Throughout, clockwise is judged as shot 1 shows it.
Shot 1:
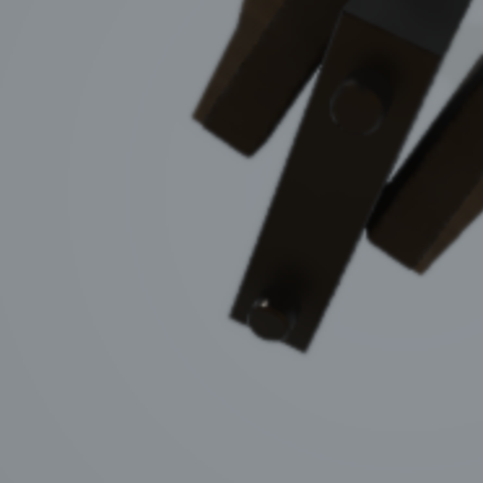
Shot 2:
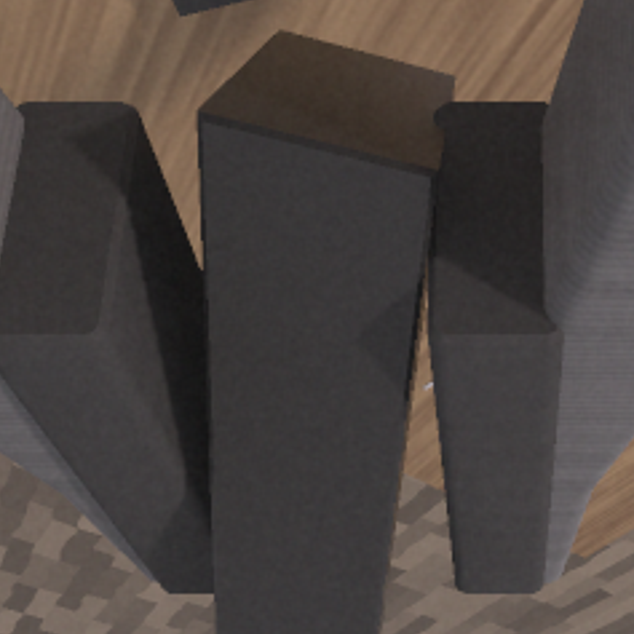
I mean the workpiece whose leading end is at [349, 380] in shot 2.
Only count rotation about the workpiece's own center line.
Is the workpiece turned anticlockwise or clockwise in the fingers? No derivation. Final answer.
Anticlockwise
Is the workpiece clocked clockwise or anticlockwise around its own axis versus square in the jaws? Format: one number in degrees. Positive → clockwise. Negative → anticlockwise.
-12
